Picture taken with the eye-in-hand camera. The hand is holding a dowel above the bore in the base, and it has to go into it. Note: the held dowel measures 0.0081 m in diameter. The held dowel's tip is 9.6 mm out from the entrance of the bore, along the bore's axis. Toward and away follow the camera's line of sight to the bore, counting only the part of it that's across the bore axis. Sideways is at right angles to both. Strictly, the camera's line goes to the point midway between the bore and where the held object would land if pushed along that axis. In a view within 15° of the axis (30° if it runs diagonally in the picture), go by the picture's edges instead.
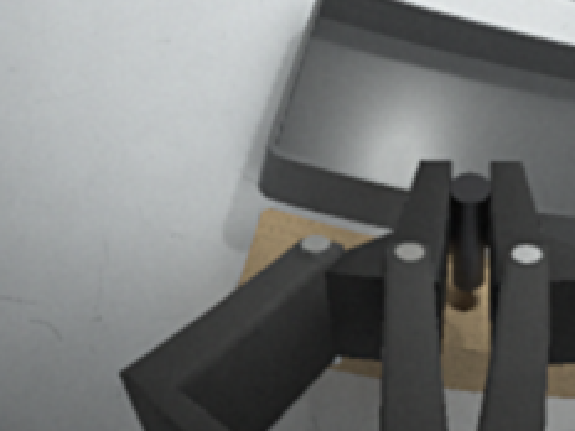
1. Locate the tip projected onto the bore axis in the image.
(474,277)
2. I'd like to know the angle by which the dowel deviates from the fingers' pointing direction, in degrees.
72
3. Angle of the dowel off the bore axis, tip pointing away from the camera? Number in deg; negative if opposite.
11
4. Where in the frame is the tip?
(468,278)
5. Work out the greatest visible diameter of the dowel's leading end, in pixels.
35
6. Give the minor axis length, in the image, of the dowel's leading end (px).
27
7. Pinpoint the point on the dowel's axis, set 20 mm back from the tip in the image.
(469,230)
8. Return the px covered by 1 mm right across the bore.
4.0
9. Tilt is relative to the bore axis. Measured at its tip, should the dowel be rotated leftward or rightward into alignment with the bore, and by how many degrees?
Leftward, 15°
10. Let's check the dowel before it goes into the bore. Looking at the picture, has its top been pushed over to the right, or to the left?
Left
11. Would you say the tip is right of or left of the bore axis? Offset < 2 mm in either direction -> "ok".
ok
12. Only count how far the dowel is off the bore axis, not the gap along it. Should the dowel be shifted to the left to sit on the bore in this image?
No
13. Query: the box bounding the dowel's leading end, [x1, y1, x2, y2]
[450, 264, 485, 291]
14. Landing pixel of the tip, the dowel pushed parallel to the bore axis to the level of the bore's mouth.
(455,298)
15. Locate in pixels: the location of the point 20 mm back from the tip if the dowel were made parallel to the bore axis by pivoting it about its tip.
(498,229)
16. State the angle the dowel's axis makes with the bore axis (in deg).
19
